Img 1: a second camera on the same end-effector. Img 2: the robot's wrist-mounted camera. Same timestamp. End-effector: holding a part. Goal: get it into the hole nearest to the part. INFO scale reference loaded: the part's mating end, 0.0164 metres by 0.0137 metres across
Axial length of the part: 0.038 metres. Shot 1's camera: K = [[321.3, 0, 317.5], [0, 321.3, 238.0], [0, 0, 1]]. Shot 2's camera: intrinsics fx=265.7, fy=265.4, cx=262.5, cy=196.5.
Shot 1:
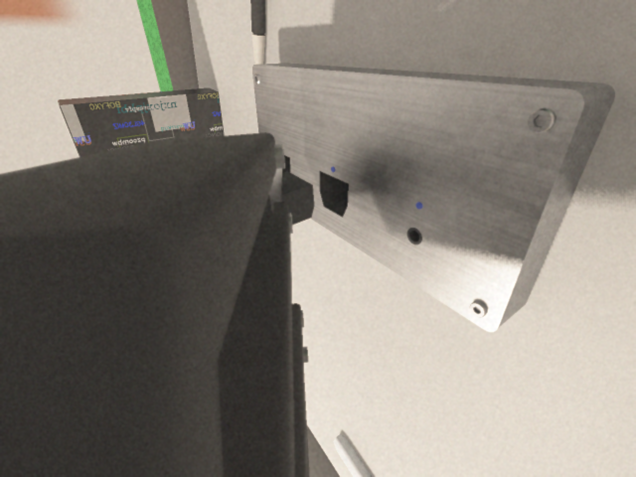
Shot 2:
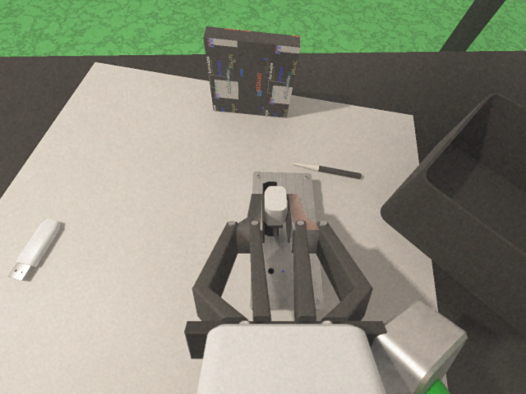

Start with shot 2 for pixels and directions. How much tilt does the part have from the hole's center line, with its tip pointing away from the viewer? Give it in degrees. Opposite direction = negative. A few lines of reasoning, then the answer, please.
If it were straight, the part would be seen about 23° from end-on
It's seen about 24° from end-on
Its tail end leans 24 - 23 = 1° away from the viewer, so its tip points toward the viewer
Final answer: -1

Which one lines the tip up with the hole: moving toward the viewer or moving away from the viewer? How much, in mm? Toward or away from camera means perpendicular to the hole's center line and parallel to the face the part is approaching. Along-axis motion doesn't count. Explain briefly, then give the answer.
Shot 2: tip at (274, 219), hole at (270, 227)
Shot 1: tip at (301, 195), hole at (333, 194)
Let g be the gap along the axis, d the offset away from shot 2's camera, and s the offset to the right in shot 2
s ≈ 1.4 mm
In shot 2 it looks 7.4 mm out along the axis: 0.36 g + 0.93 d - 0.01 s = 7.4
In shot 1 it looks 10.8 mm out along the axis: 0.82 g + 0.42 d - 0.4 s = 10.8
Solving: g = 12.2 mm, d = 3.3 mm
Final answer: toward, 3.3 mm

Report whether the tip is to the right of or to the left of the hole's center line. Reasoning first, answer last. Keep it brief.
Tip at (274, 219), hole at (270, 227)
Gap along the axis ≈ 12.2 mm
Pushed straight in, it lands at (272, 224)
Its miss has a component of 1.6 px to the right
Scale that way ≈ 1.12 px/mm
Offset = 1.6 / 1.12 = 1.4 mm
Final answer: right

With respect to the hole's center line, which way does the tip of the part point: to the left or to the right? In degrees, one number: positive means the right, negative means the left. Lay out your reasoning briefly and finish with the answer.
Tip at (274, 219)
30 mm back along its center line: (275, 203)
If it were straight, that would be at (278, 204)
The difference has a component of 2.7 px to the left
At about 1.33 px/mm, that's 2.7 / 1.33 = 2.0 mm
Its tail end leans asin(2.0 / 30) = 4° that way, so its tip points to the right
Final answer: +4
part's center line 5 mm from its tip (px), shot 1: (290, 199)
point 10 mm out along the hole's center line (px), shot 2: (271, 223)
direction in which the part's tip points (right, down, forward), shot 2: [0.00, 0.48, 0.88]
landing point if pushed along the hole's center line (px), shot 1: (328, 187)
